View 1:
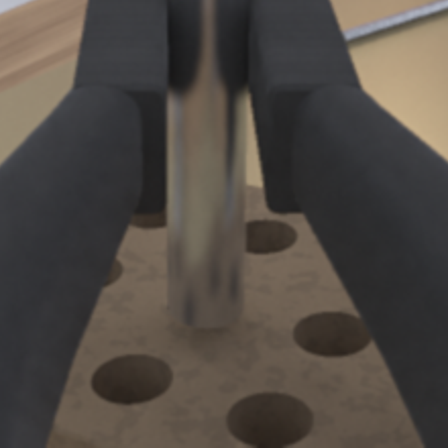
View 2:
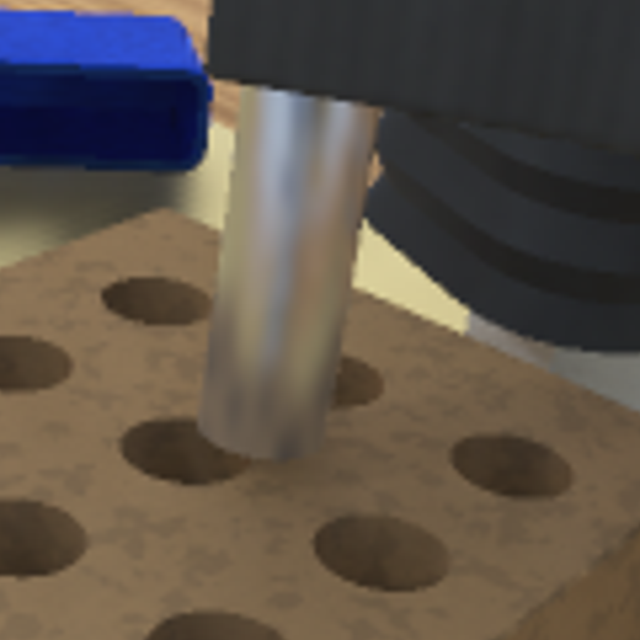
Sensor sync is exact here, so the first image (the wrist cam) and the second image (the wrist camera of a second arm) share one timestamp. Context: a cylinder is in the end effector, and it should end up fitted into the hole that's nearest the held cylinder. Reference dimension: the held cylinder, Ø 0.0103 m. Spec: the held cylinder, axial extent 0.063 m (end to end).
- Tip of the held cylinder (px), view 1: (205, 306)
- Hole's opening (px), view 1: (203, 301)
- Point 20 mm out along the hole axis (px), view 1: (194, 171)
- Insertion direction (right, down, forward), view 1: [0.07, 0.95, 0.29]
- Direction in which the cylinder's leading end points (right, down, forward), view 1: [0.00, 0.95, 0.31]
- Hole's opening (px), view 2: (185, 450)
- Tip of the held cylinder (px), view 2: (261, 429)
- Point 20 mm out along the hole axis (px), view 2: (211, 219)
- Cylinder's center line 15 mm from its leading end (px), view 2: (288, 251)
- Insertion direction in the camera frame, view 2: [-0.03, 0.85, 0.53]
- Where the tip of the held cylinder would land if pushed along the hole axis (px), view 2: (256, 461)
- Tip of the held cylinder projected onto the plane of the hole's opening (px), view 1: (207, 324)
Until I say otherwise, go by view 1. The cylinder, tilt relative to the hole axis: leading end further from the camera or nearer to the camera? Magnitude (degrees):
1° further
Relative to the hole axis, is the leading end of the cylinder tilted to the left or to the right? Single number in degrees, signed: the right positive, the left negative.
-4
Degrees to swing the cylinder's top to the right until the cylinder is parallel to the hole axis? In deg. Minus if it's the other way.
-4
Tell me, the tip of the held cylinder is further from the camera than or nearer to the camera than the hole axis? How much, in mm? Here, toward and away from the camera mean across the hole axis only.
5.8 mm nearer
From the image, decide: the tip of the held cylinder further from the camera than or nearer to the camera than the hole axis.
Nearer
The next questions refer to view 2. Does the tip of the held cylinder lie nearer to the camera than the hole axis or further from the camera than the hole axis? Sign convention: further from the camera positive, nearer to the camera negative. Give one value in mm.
-0.2
